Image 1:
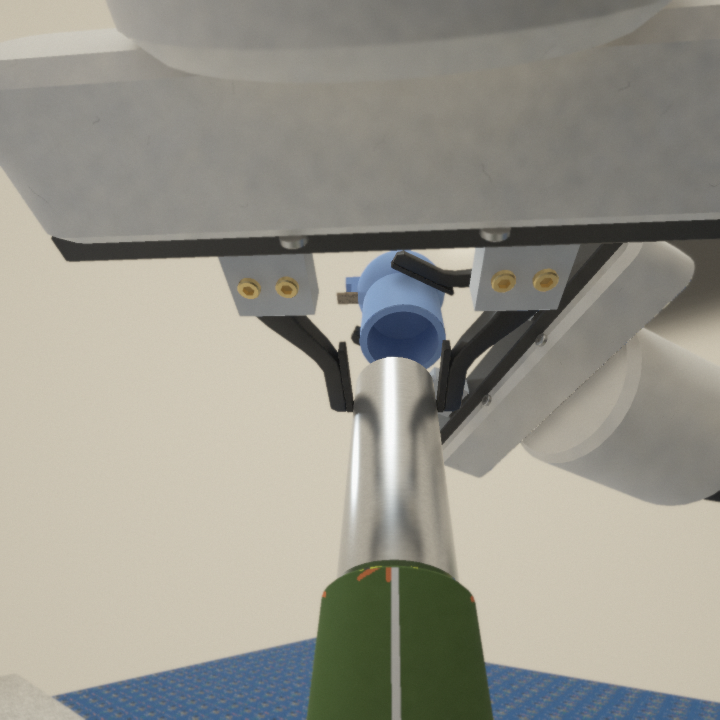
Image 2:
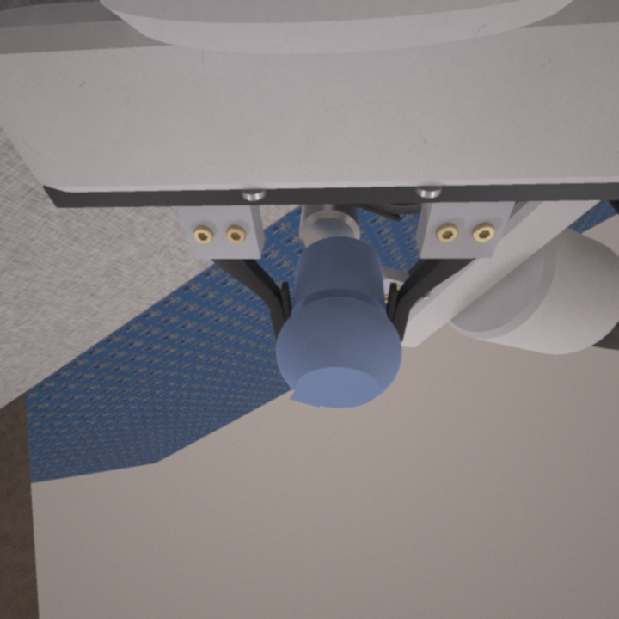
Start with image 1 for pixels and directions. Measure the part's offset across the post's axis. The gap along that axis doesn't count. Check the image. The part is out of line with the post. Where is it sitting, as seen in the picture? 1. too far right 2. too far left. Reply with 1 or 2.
1
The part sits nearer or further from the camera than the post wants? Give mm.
Nearer, 2.7 mm.
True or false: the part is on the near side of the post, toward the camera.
True
